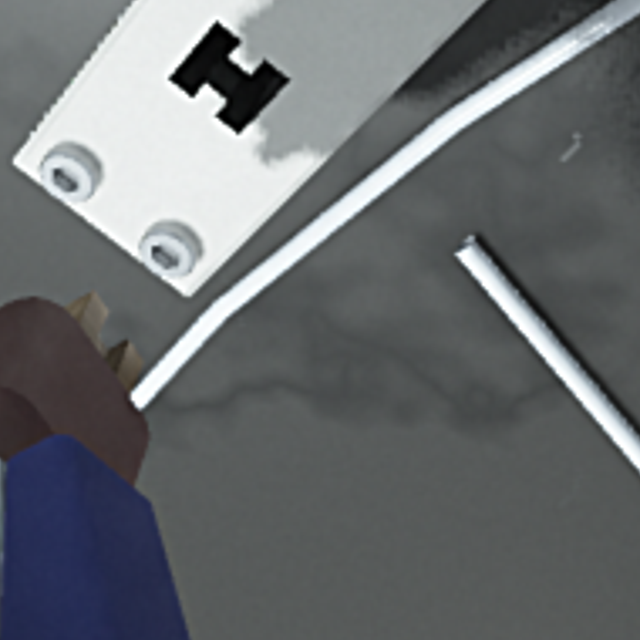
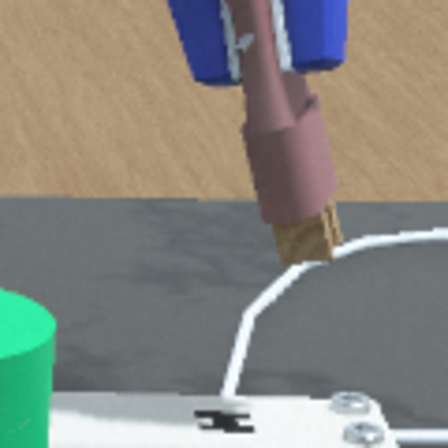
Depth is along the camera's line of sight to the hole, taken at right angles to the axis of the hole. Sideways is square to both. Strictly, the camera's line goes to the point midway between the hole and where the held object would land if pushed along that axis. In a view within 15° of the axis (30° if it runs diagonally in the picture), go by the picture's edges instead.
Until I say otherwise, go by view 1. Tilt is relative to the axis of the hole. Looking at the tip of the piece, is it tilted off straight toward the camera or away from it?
Away

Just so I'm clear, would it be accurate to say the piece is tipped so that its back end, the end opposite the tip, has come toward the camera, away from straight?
Yes

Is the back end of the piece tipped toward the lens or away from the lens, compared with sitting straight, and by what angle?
Toward the lens, 17°

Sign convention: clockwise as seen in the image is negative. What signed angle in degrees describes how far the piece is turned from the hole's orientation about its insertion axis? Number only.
-20

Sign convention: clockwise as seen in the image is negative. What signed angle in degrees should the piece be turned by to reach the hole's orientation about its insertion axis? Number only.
20

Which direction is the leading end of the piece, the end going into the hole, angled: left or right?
left

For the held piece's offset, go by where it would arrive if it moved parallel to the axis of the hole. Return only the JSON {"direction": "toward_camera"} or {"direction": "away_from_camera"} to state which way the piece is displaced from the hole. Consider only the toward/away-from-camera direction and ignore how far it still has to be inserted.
{"direction": "away_from_camera"}
